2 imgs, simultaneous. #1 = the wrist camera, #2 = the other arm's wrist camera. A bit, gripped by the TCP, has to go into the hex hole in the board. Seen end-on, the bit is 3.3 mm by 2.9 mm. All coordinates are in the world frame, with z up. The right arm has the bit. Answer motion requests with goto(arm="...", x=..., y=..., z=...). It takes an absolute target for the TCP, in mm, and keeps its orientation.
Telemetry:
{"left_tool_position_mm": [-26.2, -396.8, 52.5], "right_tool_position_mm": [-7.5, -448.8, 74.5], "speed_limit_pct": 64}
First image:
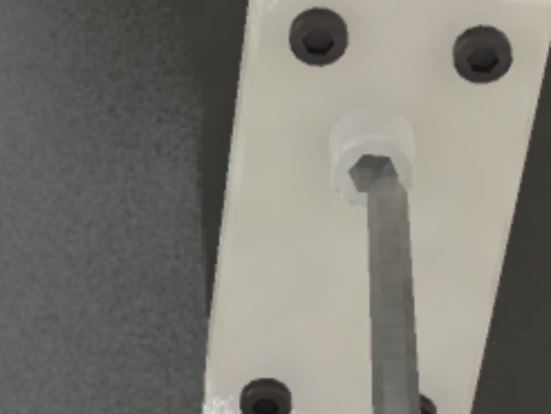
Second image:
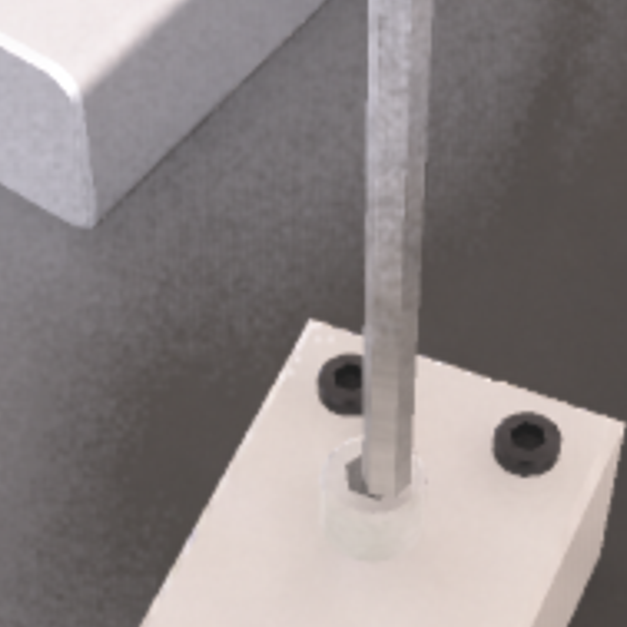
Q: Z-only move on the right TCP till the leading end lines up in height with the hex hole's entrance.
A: goto(arm="right", x=-7.5, y=-448.8, z=73.5)
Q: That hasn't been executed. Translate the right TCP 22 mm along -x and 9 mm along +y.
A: goto(arm="right", x=-29.5, y=-439.8, z=74.5)
